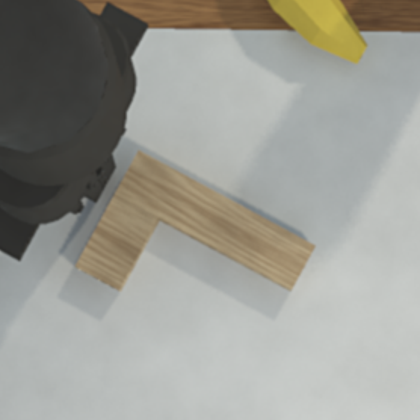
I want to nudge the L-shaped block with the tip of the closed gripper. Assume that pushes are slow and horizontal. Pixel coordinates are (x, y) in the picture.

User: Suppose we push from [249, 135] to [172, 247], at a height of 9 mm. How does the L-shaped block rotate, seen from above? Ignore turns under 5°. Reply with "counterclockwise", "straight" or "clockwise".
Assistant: straight
